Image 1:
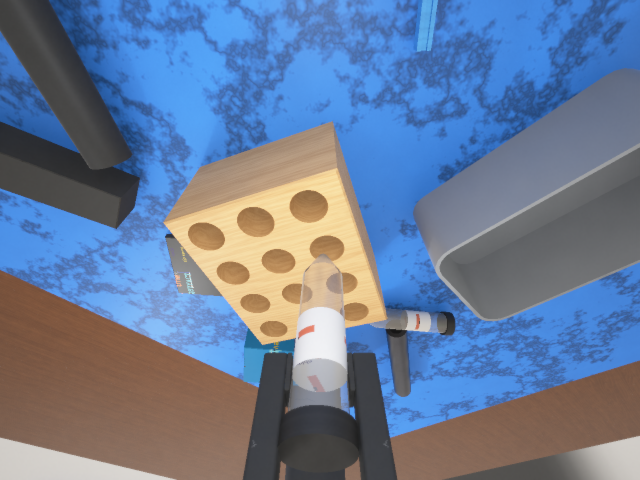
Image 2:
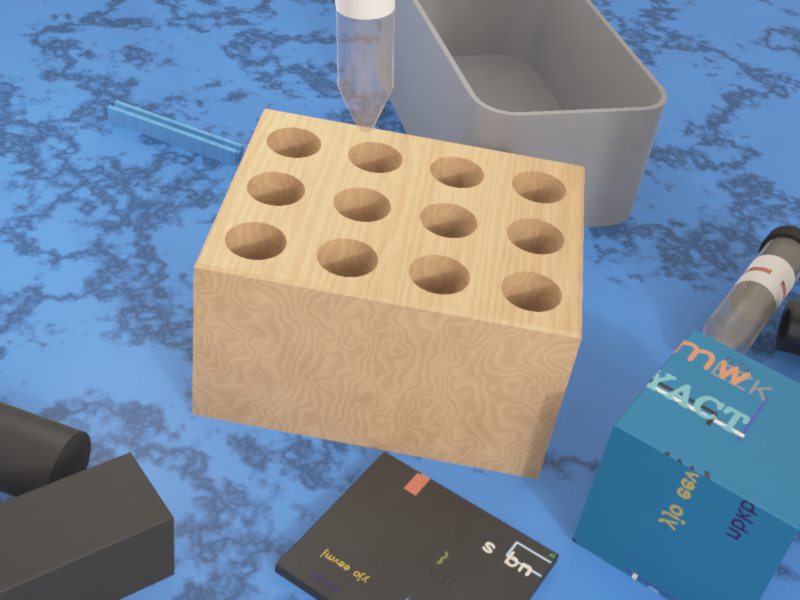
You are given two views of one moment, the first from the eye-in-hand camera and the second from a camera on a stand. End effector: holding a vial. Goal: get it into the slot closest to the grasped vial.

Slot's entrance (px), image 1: [327, 249]
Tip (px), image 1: [323, 257]
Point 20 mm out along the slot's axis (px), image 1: [327, 273]
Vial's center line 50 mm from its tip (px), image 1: [321, 329]
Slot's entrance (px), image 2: [375, 157]
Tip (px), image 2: [365, 129]
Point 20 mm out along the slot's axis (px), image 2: [381, 110]
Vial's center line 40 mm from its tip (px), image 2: [365, 26]
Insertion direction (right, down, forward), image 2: [-0.12, 0.75, 0.65]
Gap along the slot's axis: 11.8 mm
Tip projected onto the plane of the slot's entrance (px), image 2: [362, 156]
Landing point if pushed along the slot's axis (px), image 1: [323, 243]
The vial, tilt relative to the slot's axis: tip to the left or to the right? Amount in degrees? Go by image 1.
Right, 1°
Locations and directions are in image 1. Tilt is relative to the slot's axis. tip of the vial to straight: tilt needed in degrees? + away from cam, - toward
-6°
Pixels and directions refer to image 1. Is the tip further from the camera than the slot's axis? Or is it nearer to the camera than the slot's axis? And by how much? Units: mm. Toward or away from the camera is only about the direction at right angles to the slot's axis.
Nearer, 4.3 mm
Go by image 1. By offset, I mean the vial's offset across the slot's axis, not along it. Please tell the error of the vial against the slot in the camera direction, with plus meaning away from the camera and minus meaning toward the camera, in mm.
-4.3 mm
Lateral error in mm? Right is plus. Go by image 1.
-2.3 mm
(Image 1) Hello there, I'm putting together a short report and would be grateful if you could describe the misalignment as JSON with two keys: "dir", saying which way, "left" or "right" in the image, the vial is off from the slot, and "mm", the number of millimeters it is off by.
{"dir": "left", "mm": 2.3}
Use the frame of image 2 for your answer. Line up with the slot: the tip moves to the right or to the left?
Right
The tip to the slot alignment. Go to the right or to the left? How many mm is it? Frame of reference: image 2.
Right, 4.8 mm
